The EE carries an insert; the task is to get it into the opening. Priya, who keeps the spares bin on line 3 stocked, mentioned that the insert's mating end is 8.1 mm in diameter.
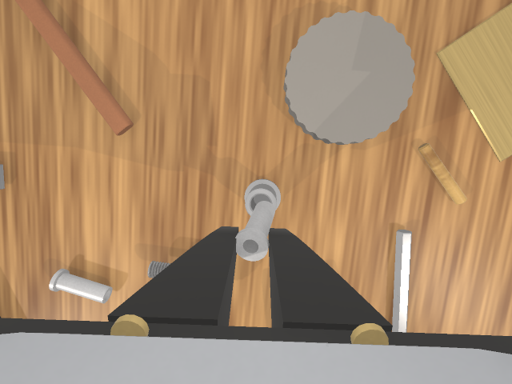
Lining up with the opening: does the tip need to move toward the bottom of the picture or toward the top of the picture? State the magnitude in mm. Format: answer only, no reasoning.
Up, 2 mm

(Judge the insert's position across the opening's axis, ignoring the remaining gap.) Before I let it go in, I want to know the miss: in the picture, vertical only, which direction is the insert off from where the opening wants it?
Down

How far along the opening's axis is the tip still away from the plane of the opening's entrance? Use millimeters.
Can't tell exactly when looking along the axis: about 2 to 14 mm. A look from the side would settle it.
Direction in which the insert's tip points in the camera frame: [0.20, -0.37, 0.91]

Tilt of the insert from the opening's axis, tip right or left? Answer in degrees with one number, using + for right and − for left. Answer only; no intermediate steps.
8.0

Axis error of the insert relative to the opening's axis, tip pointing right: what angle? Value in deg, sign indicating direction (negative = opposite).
8.0
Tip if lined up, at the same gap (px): (260, 206)
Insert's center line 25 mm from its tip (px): (251, 244)
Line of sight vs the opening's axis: 10.7 degrees
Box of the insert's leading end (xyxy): [254, 200, 275, 219]
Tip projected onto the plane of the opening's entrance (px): (265, 208)
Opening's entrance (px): (260, 204)

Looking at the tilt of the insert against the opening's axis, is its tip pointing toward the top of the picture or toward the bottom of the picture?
Up

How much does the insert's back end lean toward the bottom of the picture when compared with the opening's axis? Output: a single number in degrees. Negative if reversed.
14.0
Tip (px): (265, 210)
